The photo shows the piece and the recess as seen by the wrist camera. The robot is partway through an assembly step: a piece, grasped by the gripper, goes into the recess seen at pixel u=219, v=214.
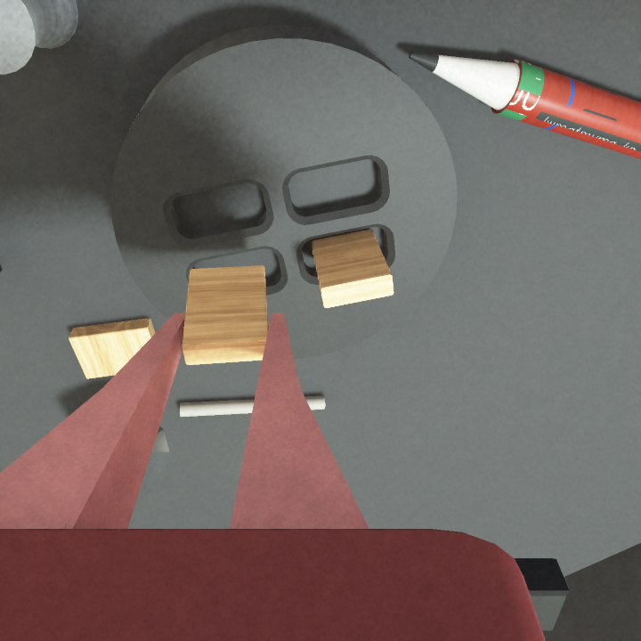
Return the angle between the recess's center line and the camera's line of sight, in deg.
25°

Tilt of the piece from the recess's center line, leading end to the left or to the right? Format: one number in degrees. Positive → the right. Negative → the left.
-1

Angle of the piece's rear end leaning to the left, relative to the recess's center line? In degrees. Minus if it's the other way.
-1

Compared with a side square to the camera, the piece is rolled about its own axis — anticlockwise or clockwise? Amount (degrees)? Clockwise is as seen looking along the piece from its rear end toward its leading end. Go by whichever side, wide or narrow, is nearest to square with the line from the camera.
Anticlockwise, 6°

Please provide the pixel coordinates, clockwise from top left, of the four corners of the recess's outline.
[165, 201], [259, 183], [269, 226], [180, 244]

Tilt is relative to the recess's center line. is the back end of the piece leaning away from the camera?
yes

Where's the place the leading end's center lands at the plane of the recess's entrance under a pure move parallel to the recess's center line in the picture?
[229, 247]

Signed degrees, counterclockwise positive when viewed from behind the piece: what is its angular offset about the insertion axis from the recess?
-9

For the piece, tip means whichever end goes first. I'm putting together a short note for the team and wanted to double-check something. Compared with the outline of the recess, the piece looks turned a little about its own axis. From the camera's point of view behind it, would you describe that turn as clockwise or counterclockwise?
Clockwise

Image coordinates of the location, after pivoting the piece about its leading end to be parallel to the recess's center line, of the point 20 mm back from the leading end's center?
[226, 315]

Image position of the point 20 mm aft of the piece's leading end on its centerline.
[227, 323]

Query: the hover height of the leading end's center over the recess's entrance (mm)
18.4 mm

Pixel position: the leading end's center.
[228, 277]

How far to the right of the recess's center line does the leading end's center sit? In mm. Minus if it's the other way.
4.1

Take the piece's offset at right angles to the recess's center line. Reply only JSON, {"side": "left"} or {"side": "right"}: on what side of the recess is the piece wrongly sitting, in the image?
{"side": "right"}

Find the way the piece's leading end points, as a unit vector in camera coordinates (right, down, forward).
[-0.11, -0.69, 0.71]

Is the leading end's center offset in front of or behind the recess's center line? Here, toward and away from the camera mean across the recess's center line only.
Behind

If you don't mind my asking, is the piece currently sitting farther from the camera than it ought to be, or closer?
farther

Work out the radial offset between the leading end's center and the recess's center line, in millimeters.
12.0 mm
